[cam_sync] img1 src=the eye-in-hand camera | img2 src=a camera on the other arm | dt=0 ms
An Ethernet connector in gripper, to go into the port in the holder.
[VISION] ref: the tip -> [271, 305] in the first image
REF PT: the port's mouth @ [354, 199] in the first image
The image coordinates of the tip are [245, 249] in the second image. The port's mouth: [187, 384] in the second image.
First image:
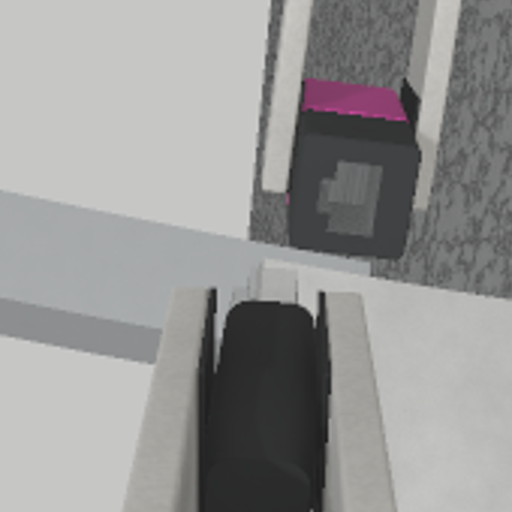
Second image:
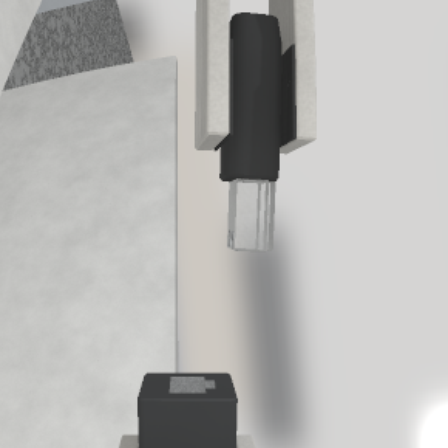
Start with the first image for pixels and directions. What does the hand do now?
Turn the Ethernet connector 3.8° clockwise, as seen from its back end. Shift the Ethernet connector 13.8 mm right and 4.6 mm towards the camera. Then slide it straight in.
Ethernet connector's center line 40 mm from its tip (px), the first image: [260, 456]
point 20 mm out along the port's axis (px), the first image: [363, 245]
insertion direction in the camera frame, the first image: [0.00, -0.23, 0.97]
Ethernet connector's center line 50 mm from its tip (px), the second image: [252, 27]
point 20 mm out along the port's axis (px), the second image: [187, 289]
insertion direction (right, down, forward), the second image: [-0.01, 0.98, 0.18]
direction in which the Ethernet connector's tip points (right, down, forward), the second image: [-0.03, 0.98, 0.20]
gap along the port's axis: 27.9 mm
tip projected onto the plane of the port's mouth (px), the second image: [243, 375]
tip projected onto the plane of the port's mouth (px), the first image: [273, 232]
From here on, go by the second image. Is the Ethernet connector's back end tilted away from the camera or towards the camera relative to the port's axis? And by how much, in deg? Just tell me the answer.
towards, 1.4°
